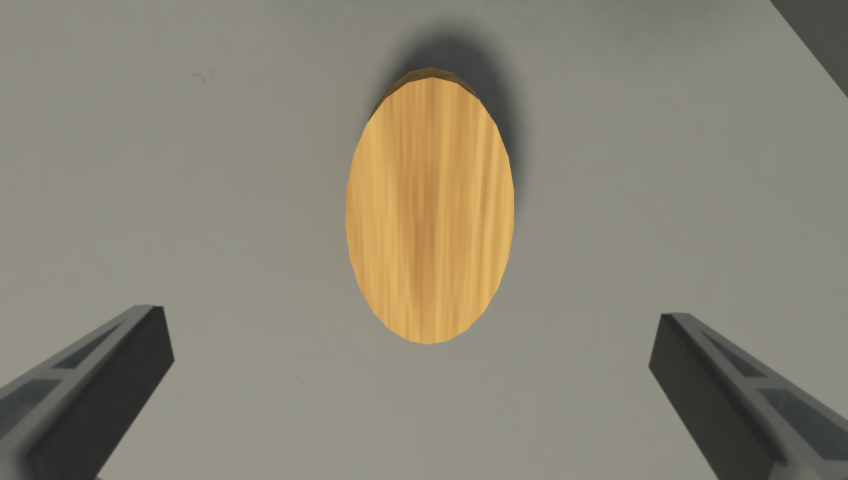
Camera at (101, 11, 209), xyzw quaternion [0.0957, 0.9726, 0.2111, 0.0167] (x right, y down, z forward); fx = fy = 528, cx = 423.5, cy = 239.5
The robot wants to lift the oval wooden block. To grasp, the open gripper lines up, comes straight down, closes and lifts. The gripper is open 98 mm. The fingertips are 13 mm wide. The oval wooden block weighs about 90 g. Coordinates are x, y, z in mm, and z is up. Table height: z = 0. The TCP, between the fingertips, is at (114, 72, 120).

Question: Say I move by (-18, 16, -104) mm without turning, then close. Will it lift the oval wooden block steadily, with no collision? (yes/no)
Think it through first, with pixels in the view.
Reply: Open fingertips: (343, 207) and (593, 211)
Their height above the table: 16 mm
Way in: clear.
The fingers overlap it by 14 mm from their tips.
Width at the pads: 62 mm
Once gripped, the pads press on it head-on.
Weight: about 90 g
Center of mass: (429, 211), 2 mm horizontally from the middle of where it's gripped
The pads can hold that.
Answer: yes

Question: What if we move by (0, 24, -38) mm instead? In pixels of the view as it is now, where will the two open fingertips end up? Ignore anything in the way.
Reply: (259, 324) and (601, 329)

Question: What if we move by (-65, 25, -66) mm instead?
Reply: (477, 248) and (775, 253)

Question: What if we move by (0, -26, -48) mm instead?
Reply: (211, 148) and (581, 155)

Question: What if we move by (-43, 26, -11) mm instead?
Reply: (406, 366) and (820, 372)
